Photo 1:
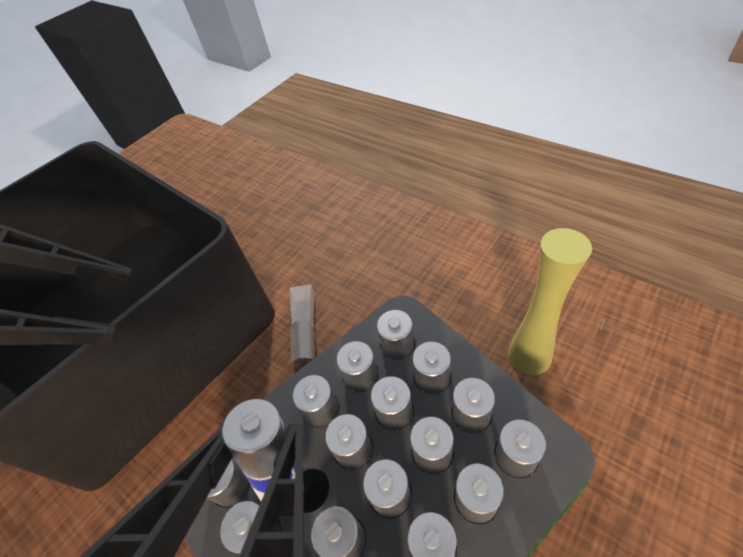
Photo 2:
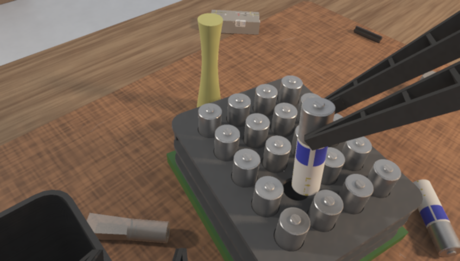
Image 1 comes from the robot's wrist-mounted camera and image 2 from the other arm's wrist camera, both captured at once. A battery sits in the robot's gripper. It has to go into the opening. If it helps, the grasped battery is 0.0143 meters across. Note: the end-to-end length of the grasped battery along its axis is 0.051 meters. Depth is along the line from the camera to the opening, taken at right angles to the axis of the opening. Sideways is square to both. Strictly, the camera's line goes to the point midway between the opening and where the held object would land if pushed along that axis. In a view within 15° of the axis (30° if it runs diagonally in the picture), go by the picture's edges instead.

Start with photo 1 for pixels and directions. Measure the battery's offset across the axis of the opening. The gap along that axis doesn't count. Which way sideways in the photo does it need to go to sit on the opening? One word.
right

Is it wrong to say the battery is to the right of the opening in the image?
Yes

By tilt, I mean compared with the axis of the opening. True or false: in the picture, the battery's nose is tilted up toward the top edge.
False

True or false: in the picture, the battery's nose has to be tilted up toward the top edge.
True

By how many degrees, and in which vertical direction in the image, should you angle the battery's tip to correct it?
6° up

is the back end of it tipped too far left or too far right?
right

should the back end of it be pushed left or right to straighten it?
left

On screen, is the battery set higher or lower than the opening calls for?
lower

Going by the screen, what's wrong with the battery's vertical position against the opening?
It's low

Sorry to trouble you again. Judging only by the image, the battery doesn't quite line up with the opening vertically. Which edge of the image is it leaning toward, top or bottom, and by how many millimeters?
Bottom, 3 mm
